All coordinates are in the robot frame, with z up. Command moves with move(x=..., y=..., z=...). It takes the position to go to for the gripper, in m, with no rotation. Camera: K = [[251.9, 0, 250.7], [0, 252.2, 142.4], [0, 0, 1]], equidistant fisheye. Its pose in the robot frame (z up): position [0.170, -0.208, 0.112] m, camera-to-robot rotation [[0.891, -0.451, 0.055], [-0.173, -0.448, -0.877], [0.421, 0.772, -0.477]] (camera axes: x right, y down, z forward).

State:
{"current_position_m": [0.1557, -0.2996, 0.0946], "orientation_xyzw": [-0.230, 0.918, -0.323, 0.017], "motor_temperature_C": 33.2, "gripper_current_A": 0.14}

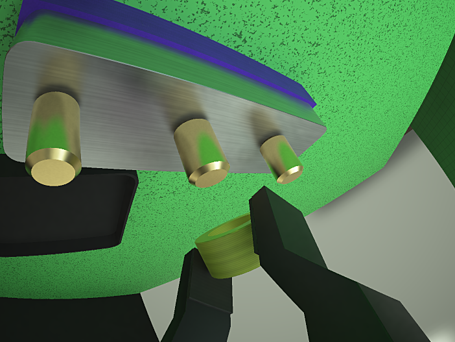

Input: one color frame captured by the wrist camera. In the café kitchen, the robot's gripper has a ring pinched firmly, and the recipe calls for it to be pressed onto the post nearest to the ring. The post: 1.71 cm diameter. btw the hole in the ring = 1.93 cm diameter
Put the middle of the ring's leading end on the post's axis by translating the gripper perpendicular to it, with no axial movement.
move(x=0.1556, y=-0.2983, z=0.0946)
